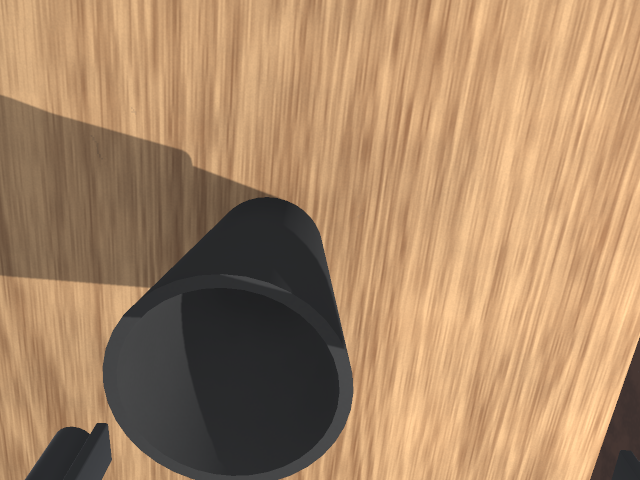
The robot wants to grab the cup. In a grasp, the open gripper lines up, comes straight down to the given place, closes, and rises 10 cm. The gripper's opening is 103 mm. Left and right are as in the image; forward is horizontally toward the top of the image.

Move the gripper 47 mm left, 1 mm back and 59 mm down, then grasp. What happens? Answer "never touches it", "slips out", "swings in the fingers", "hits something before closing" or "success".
success

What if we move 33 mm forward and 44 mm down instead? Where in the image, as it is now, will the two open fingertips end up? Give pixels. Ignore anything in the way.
[156, 219] and [558, 239]

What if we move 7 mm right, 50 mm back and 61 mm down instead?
[216, 435] and [521, 451]

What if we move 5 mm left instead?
[88, 440] and [590, 466]

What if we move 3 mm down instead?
[116, 429] and [606, 455]

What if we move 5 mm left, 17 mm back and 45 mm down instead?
[158, 380] and [513, 398]

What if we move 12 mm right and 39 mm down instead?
[207, 340] and [589, 360]
